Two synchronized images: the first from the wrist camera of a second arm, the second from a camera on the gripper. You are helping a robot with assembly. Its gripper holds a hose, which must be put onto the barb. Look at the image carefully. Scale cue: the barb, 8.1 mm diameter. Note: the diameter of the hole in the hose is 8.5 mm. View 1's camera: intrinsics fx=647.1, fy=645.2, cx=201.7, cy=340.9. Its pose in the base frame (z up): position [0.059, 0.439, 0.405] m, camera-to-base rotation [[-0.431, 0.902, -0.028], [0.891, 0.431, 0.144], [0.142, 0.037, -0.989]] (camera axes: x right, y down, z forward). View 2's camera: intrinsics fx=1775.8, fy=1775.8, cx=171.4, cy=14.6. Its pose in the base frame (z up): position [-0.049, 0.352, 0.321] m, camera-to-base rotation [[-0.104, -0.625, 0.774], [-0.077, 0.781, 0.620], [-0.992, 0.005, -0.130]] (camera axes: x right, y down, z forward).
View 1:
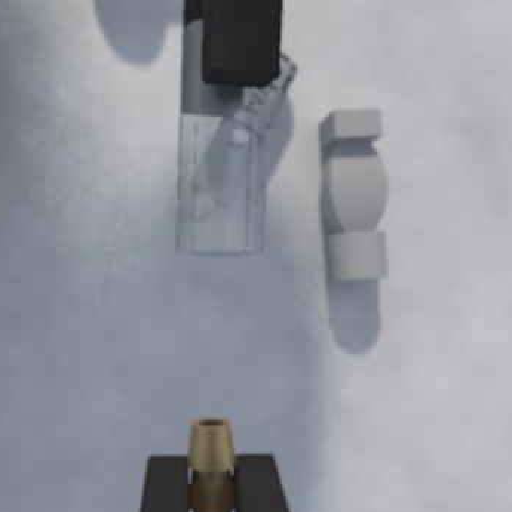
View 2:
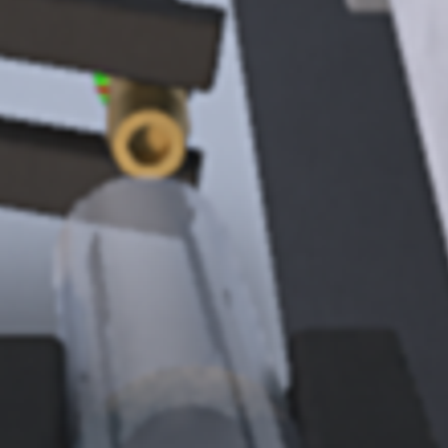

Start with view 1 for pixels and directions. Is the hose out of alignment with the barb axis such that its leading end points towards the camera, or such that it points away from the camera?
Towards

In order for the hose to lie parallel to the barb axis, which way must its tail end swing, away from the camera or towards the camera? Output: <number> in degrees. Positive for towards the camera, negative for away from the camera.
4.4

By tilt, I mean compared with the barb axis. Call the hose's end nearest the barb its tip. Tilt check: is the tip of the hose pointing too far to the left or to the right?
left

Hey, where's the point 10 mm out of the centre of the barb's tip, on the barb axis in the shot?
[210, 361]

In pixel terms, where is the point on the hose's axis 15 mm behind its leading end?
[222, 156]

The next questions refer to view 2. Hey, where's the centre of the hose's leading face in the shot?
[143, 258]

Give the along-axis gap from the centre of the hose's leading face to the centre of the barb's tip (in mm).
26.8

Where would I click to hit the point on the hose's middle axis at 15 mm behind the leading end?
[160, 342]

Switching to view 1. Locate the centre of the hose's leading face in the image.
[219, 255]

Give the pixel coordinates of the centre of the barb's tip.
[211, 423]

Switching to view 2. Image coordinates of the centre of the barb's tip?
[149, 145]

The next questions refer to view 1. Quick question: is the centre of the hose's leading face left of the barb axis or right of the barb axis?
Right

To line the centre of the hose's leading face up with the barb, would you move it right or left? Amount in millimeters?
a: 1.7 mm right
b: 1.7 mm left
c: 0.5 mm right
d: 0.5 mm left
b

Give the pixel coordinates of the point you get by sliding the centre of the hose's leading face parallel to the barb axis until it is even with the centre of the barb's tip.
[221, 423]

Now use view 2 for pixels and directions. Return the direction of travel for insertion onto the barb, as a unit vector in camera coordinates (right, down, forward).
[-0.03, -0.19, 0.98]

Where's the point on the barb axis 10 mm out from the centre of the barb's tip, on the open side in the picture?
[150, 176]

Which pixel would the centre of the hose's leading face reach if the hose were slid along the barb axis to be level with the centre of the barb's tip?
[140, 162]

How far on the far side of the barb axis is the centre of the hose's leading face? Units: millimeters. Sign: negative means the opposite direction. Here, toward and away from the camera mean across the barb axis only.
1.5

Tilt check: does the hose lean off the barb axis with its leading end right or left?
Left

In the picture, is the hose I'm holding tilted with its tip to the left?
Yes
